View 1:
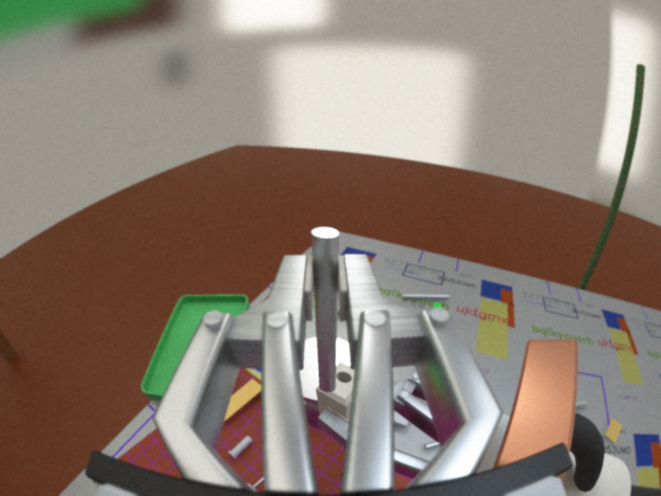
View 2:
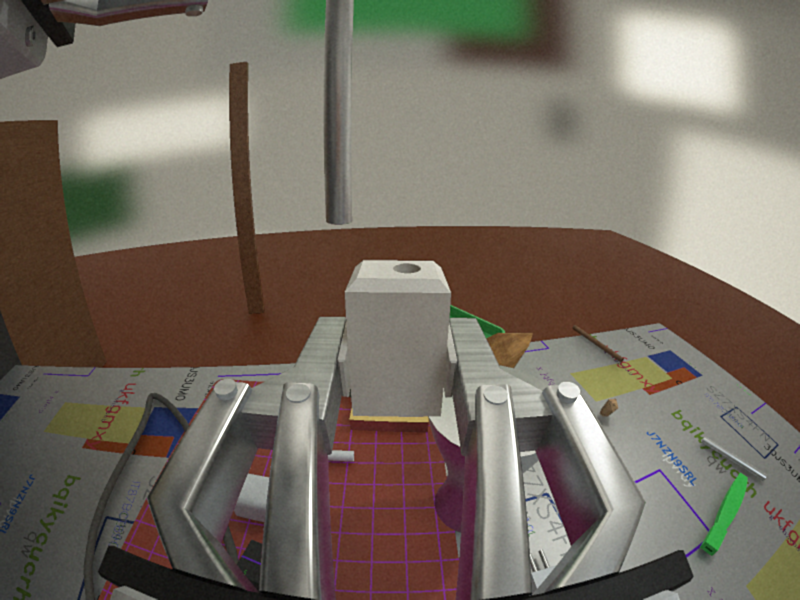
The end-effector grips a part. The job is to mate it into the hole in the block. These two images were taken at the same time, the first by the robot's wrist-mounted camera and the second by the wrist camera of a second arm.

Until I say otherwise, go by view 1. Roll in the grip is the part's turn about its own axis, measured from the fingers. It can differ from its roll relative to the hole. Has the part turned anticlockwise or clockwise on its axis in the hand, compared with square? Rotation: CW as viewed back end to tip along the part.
Clockwise
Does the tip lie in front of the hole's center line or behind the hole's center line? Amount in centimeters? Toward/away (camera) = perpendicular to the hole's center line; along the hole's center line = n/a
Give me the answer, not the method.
1.30 cm in front
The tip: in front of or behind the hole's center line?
In front
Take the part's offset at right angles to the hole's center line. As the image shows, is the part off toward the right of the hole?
No
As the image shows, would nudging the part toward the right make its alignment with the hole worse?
No
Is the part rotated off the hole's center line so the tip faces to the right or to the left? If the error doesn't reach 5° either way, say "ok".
ok
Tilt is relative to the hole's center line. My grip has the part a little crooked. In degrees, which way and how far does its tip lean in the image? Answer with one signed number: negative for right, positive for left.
3°
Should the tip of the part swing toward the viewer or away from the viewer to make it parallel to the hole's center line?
Toward
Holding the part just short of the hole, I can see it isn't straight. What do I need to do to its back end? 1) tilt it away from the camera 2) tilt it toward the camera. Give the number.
1
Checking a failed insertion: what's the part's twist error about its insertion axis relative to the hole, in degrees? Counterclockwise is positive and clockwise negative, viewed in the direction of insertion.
20°
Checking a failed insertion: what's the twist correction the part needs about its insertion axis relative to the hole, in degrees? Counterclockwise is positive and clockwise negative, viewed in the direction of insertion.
-20°
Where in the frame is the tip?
[327, 387]
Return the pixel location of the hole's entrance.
[344, 377]
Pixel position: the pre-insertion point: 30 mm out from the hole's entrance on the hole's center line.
[342, 339]
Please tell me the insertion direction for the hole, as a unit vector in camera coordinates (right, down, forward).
[0.05, 0.87, 0.50]
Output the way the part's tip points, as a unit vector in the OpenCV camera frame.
[0.00, 0.85, 0.52]
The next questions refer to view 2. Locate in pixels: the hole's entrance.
[406, 267]
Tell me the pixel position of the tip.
[339, 221]
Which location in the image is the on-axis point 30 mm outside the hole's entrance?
[408, 138]
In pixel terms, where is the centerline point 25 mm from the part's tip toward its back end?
[337, 109]
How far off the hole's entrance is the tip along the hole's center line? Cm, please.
1.13 cm
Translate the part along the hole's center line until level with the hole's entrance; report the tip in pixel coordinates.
[340, 269]
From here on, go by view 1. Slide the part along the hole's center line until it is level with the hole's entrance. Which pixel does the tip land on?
[328, 399]
